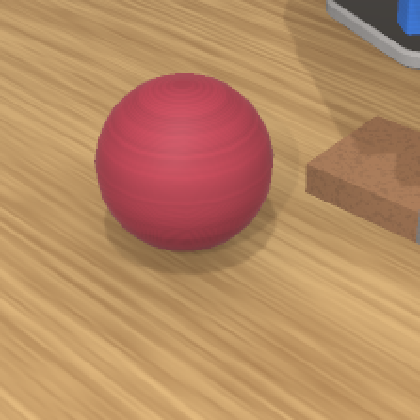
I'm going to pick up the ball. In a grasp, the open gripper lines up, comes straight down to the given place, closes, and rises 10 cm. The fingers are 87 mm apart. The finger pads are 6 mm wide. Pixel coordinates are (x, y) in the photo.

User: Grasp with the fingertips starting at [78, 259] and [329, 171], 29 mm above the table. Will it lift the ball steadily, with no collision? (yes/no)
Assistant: no
